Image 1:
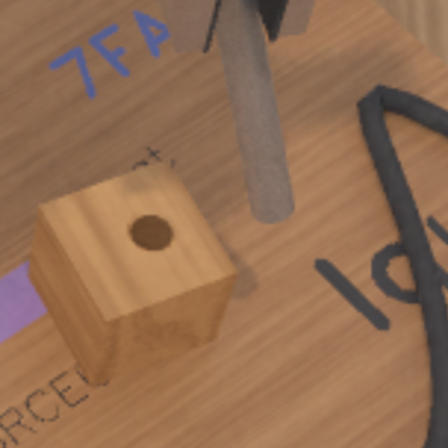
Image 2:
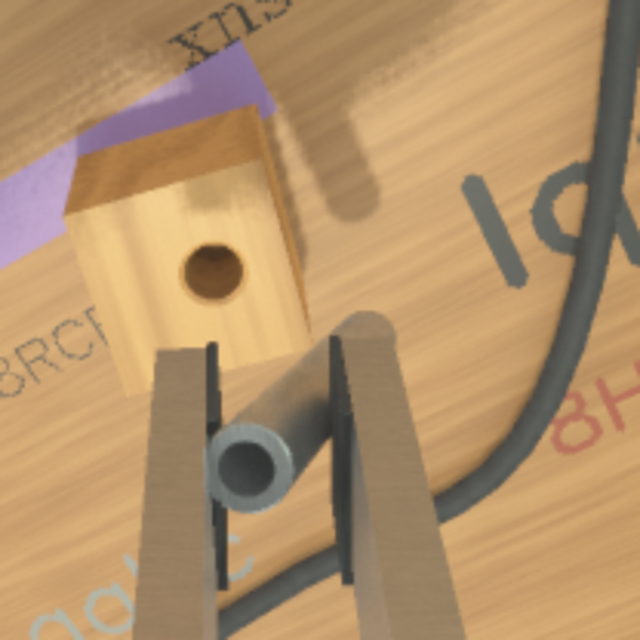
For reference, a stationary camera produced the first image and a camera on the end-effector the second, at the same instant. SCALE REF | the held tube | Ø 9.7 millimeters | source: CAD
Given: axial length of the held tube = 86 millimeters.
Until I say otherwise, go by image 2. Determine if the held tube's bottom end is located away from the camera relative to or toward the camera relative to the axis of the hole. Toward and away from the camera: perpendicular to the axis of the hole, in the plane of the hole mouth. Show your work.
Image 2: tip at x=366, y=340, hole at x=213, y=274
Image 1: tip at x=272, y=208, hole at x=152, y=230
Let g be the gap along the axis, d the offset away from image 2's camera, and s the offset to the right in image 2
s ≈ 23.4 mm
In image 2 it looks 10.4 mm out along the axis: 0.39 g + 0.92 d - 0.12 s = 10.4
In image 1 it looks 10.8 mm out along the axis: 0.56 g - 0.71 d + 0.42 s = 10.8
Solving: g = 13.0 mm, d = 8.9 mm
=> away
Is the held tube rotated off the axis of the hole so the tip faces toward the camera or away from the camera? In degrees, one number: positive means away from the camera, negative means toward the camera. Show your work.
Tip at x=366, y=340
50 mm back along its center line: x=309, y=401
If it were straight, that would be at x=400, y=507
The difference has a component of 101.8 px toward the camera
At about 6.76 px/mm, that's 101.8 / 6.76 = 15.1 mm
Its tail end leans asin(15.1 / 50) = 18° that way, so its tip points away from the camera
=> 18
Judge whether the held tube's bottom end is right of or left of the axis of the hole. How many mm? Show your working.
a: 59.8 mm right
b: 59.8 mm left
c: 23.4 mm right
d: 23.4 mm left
Tip at x=366, y=340, hole at x=213, y=274
Gap along the axis ≈ 13.1 mm
Pushed straight in, it lands at x=359, y=306
Its miss has a component of 141.6 px right
Scale that way ≈ 6.05 px/mm
Offset = 141.6 / 6.05 = 23.4 mm
=> c
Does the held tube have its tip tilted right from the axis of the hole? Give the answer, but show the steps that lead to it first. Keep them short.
Tip at x=366, y=340
50 mm back along its center line: x=309, y=401
If it were straight, that would be at x=400, y=507
The difference has a component of 81.0 px left
At about 7.9 px/mm, that's 81.0 / 7.9 = 10.3 mm
Its tail end leans asin(10.3 / 50) = 12° that way, so its tip points right
=> yes
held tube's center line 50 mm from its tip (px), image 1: x=240, y=36
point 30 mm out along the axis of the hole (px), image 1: x=170, y=155
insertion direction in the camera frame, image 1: [0.02, 0.51, 0.86]
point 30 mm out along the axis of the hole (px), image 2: x=213, y=354
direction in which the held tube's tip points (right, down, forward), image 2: [0.28, -0.29, 0.91]
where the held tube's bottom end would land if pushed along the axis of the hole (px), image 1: x=262, y=240
